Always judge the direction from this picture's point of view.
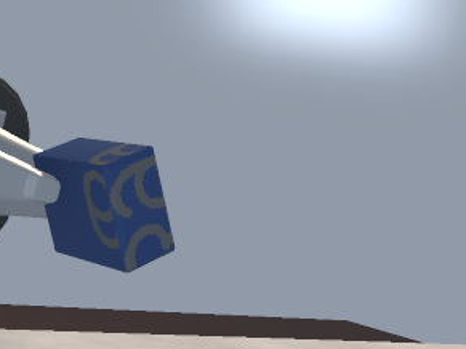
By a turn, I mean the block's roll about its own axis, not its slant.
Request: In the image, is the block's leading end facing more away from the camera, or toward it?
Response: Toward
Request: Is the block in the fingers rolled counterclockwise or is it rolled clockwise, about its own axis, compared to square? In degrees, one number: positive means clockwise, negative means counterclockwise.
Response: -30.9
